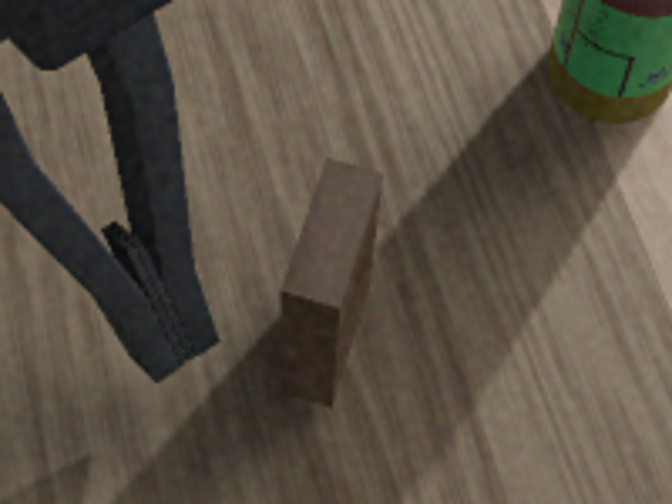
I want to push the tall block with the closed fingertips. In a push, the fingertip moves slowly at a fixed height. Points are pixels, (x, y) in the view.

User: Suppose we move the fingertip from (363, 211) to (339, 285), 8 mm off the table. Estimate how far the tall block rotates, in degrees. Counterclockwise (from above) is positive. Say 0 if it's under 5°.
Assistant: 0

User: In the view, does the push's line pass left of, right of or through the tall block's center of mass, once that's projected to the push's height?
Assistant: Through it

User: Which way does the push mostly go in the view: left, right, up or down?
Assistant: down
